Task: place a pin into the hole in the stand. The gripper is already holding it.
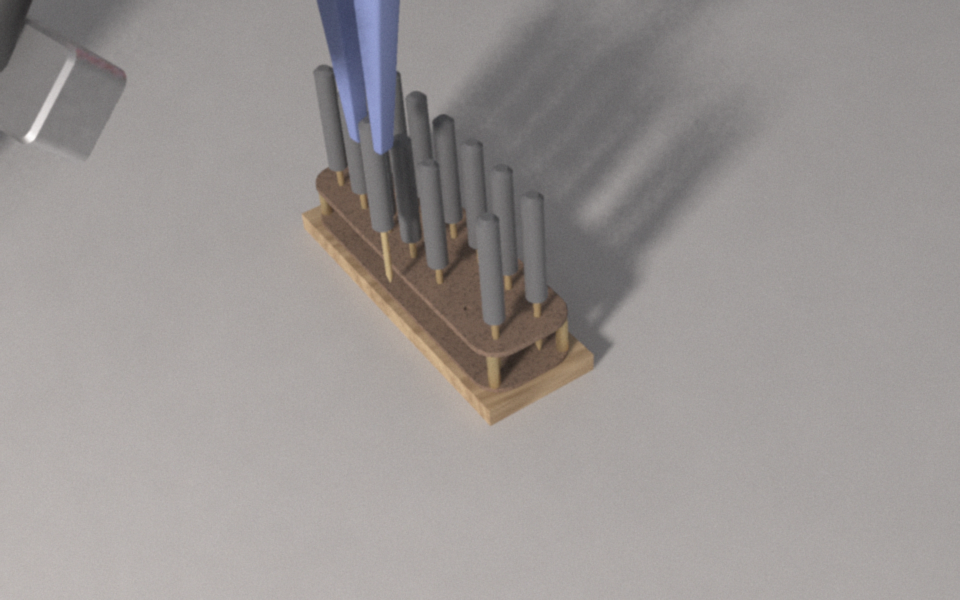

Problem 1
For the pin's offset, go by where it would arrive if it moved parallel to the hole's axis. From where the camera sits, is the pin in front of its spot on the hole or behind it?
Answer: behind
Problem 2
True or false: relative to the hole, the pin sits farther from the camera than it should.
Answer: True
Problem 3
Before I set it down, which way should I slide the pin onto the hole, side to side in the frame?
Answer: Right
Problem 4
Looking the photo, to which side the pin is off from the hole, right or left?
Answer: Left
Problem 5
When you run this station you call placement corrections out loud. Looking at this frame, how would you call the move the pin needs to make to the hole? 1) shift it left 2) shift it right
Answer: 2
